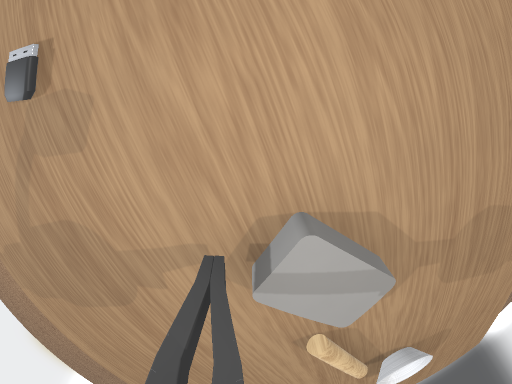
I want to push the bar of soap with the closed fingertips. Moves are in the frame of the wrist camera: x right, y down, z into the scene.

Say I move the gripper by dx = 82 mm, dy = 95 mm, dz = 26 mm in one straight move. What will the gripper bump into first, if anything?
The bar of soap

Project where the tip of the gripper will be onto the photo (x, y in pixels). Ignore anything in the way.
[323, 353]

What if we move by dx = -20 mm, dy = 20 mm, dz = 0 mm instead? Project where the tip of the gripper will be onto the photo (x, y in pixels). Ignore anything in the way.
[185, 292]
